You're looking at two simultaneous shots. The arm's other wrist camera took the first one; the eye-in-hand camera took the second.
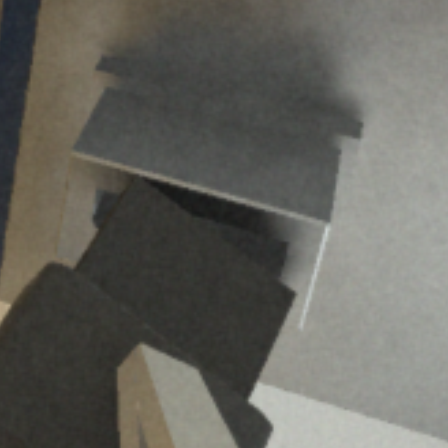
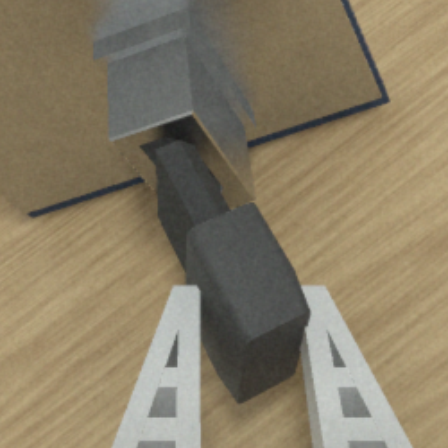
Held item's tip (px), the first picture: (203, 244)
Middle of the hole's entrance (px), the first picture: (185, 242)
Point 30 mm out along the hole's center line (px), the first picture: (128, 411)
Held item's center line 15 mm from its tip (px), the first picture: (150, 343)
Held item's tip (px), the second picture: (174, 176)
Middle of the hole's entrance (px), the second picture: (186, 172)
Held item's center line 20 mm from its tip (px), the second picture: (226, 273)
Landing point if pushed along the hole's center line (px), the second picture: (174, 168)
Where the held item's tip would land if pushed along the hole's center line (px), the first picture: (205, 237)
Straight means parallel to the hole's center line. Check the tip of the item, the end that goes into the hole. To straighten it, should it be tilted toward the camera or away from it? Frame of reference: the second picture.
Away from it
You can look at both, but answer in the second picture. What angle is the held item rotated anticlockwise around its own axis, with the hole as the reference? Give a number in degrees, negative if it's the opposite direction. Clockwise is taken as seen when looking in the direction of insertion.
-23
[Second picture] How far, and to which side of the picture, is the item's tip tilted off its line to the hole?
21° to the left
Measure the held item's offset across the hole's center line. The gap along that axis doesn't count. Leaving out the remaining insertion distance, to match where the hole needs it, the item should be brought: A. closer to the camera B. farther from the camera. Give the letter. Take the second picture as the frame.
B
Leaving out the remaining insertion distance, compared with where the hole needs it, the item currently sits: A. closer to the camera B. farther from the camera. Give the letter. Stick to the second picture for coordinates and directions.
A
